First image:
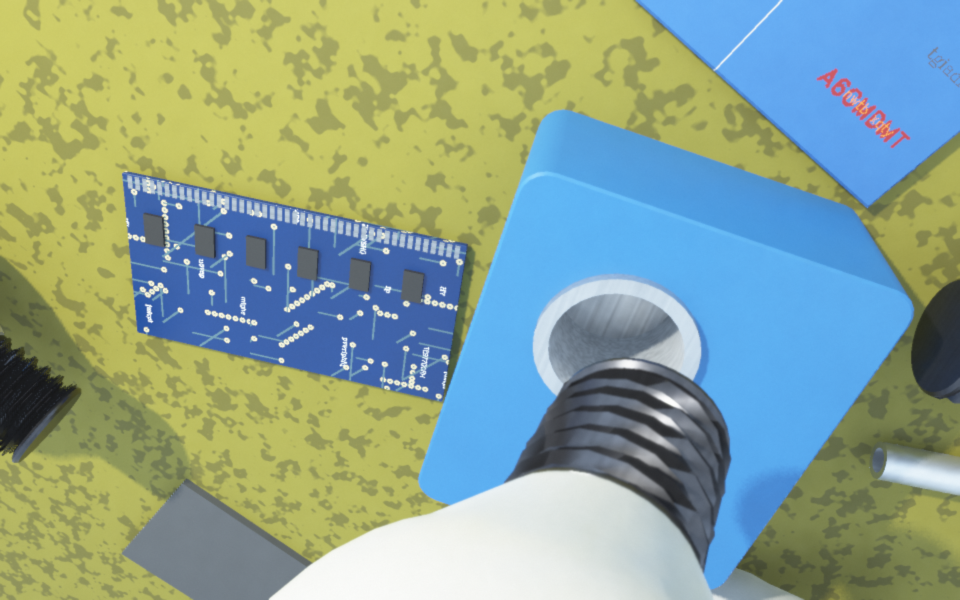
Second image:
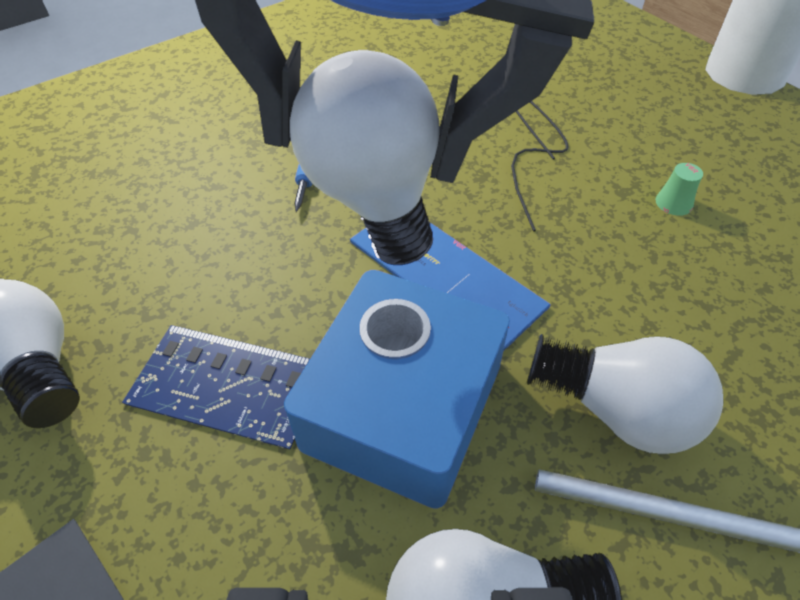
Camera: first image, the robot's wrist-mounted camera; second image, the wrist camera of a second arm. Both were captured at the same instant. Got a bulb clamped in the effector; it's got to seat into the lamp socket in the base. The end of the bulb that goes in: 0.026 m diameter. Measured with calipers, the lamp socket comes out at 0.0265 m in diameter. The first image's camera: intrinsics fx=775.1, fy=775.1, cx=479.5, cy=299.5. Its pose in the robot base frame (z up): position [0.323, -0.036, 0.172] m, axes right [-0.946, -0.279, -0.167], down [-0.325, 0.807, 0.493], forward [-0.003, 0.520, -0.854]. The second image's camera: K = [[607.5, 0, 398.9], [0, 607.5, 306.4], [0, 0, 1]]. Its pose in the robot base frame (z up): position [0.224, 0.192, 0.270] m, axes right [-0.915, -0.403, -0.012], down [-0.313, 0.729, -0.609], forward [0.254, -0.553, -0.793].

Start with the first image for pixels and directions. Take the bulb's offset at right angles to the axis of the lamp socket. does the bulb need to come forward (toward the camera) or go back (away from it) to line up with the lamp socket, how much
back, 13.6 mm
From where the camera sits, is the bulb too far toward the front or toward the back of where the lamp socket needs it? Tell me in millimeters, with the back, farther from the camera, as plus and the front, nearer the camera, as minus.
-13.6 mm
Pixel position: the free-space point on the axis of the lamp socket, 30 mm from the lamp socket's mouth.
[611, 453]
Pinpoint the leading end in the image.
[640, 430]
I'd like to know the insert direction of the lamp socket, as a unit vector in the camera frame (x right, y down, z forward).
[0.17, -0.49, 0.85]
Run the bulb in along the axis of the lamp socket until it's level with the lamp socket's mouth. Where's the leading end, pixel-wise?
[637, 292]
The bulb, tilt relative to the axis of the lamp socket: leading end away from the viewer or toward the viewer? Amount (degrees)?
2° away
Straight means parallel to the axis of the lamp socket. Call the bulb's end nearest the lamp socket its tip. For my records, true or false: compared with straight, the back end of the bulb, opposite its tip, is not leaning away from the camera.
True
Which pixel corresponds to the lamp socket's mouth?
[615, 352]
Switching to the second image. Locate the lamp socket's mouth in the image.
[395, 326]
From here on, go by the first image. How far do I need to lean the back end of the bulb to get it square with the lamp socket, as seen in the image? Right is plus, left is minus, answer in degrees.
14°
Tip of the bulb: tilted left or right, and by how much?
Right by 14°
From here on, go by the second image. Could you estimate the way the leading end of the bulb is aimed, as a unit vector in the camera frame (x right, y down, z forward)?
[0.25, 0.62, 0.74]
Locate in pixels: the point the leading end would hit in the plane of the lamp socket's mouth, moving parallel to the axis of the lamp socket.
[405, 303]
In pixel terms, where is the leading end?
[404, 244]
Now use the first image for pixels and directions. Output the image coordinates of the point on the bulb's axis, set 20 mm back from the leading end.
[601, 526]
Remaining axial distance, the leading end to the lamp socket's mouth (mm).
40.7 mm
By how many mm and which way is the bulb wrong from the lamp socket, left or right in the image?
4.2 mm right
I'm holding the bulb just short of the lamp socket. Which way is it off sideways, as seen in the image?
Right.
